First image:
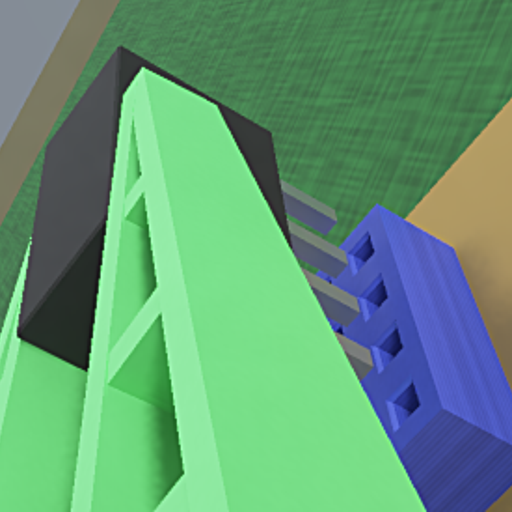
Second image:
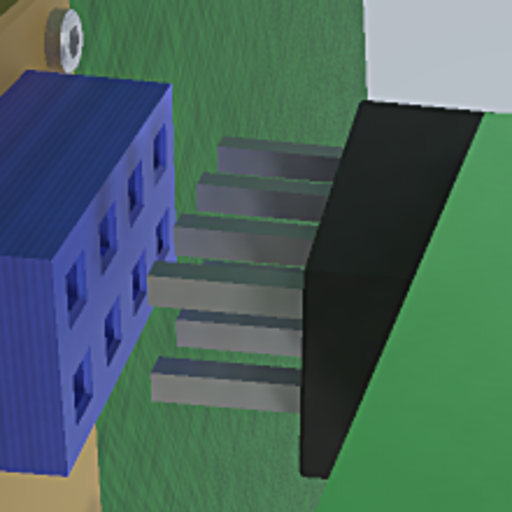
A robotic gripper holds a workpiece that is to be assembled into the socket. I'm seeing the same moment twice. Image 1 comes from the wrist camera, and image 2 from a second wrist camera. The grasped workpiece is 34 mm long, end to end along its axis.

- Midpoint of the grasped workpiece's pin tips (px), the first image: [324, 311]
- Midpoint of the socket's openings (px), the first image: [358, 344]
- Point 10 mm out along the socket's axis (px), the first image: [286, 306]
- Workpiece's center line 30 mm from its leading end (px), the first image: [102, 191]
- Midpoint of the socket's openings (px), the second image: [124, 261]
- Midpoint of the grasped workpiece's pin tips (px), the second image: [190, 257]
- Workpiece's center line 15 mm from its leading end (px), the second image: [377, 274]
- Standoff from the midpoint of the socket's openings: 4.6 mm
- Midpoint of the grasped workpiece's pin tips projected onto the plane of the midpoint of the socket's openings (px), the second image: [132, 252]
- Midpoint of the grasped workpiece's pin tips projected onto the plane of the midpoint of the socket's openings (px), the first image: [356, 329]
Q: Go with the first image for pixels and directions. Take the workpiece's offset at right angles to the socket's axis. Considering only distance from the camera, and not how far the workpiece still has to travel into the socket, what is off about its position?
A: It is too far from the camera
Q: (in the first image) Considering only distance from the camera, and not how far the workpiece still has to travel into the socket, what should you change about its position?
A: Move it closer to the camera
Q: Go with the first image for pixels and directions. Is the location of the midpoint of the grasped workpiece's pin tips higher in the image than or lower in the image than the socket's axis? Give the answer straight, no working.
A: Higher
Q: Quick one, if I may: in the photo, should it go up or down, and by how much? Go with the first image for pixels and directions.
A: Down, 1.5 mm
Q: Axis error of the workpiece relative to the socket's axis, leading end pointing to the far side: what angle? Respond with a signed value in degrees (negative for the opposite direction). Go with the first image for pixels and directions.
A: 0
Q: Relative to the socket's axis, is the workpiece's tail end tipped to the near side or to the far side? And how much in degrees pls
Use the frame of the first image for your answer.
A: 0°
